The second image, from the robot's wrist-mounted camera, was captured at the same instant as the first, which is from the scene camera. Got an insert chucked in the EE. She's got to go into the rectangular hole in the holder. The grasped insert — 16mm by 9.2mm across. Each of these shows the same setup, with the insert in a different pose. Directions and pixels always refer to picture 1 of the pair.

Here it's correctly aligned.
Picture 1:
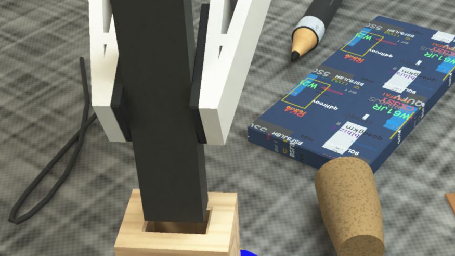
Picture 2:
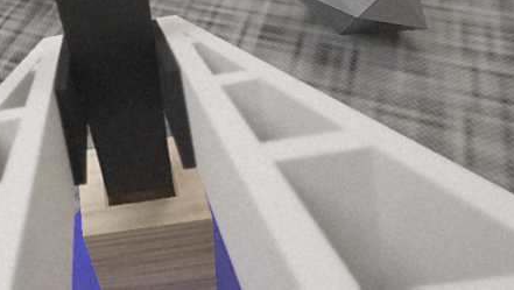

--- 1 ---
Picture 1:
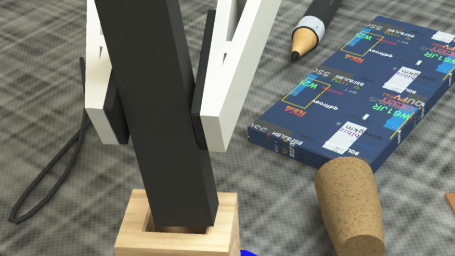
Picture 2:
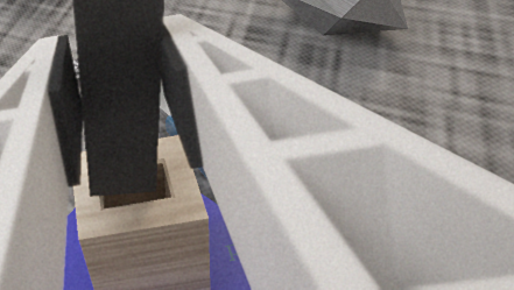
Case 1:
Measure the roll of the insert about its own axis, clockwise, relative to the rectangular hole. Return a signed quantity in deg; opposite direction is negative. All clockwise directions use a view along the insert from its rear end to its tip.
2.1
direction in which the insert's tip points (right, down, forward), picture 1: [0.14, 0.81, 0.56]

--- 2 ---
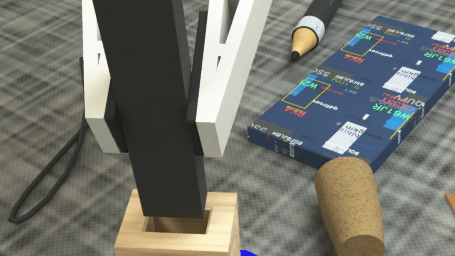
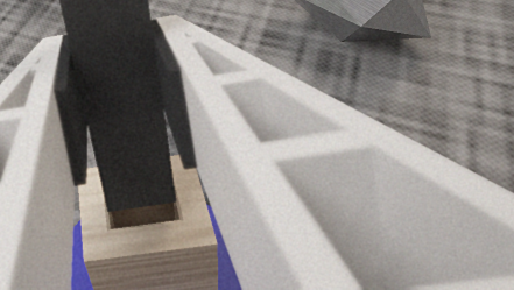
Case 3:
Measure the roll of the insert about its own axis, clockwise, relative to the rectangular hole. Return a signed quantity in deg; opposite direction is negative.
0.0
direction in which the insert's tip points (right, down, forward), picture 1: [0.06, 0.69, 0.72]

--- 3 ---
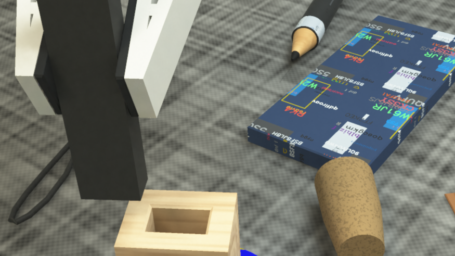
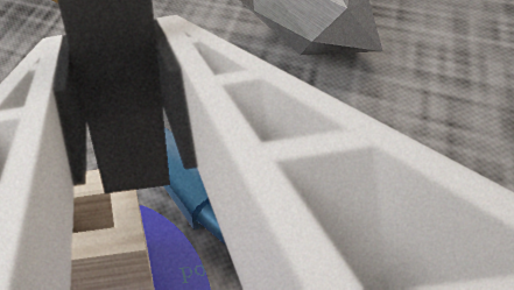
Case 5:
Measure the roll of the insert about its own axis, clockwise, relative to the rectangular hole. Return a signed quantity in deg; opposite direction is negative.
0.0
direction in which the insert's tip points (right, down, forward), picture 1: [0.06, 0.82, 0.56]
